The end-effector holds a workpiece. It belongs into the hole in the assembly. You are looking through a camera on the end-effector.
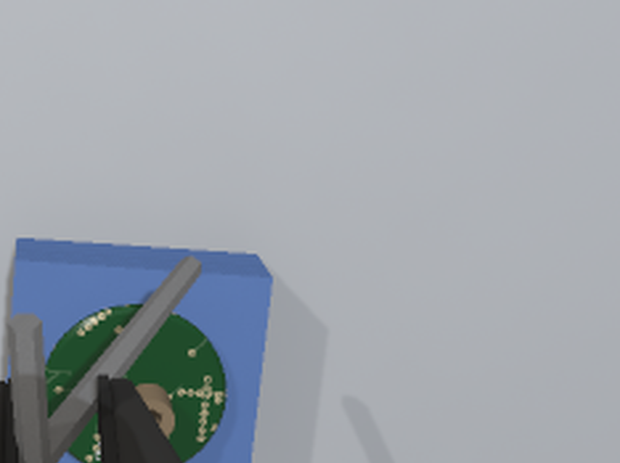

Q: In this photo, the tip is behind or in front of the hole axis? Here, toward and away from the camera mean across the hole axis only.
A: in front

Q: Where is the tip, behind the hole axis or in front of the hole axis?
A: in front

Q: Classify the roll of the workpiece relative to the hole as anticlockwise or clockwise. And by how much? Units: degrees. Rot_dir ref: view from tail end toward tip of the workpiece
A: Can't tell exactly from this view: probably between 5° clockwise and 28° anticlockwise. I'd look again from closer, or from another side.

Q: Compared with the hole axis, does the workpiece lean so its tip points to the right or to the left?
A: right

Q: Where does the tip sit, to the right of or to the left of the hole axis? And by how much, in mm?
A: 15.9 mm right

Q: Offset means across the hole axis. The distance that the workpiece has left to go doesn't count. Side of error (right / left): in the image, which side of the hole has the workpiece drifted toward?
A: Right

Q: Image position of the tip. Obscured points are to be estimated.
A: [192, 265]

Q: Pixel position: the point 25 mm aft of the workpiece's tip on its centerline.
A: [135, 336]

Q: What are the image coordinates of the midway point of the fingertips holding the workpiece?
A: [59, 399]

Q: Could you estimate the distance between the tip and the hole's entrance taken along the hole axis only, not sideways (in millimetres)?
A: 10.9

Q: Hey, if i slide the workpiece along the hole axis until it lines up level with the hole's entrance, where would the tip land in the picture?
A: [181, 241]

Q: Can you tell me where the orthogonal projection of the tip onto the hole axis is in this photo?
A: [159, 456]

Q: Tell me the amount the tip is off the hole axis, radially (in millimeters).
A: 38.0
